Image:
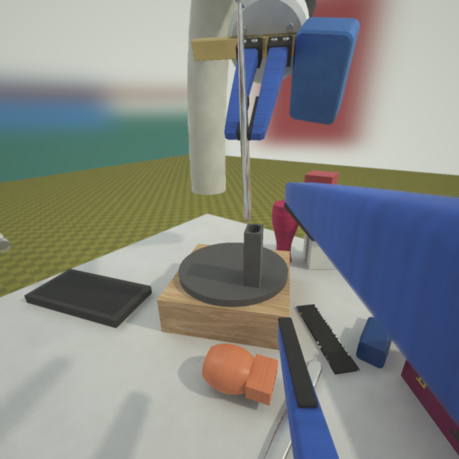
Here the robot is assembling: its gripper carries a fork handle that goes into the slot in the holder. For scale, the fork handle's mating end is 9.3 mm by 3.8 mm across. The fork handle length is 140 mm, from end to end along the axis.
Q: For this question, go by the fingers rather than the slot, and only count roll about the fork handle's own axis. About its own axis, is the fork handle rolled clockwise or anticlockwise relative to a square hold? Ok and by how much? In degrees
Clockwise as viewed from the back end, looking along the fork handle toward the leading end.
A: Unclear from this view: somewhere between 25° clockwise and 6° anticlockwise. I'd look again from closer, or from another side.

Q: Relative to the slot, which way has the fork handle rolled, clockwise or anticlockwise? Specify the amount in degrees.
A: Hard to tell from this view: somewhere between 21° clockwise and 10° anticlockwise. A closer look or another angle would help.

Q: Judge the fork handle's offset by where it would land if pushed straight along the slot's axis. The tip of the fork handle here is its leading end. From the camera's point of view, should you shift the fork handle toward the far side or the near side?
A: The far side

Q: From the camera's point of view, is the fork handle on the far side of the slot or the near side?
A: The near side

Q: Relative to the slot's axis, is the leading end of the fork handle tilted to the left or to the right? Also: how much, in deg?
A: Right, 3°

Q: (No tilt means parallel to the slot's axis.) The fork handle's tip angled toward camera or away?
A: away
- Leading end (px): (247, 219)
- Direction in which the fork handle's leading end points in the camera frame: [0.07, 0.87, 0.49]
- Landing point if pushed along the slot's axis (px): (247, 233)
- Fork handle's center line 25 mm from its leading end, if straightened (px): (248, 178)
